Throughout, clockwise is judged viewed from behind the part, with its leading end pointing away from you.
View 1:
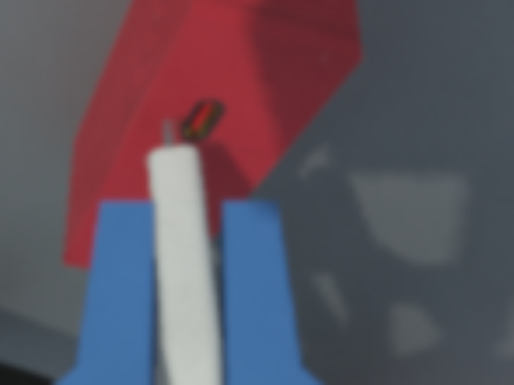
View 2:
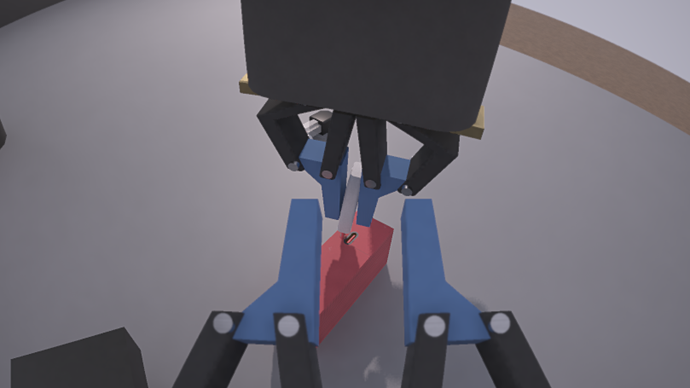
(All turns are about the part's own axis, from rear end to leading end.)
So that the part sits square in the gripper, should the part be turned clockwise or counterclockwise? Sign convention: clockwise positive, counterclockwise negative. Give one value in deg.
3.9
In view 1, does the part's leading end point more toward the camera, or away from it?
Away
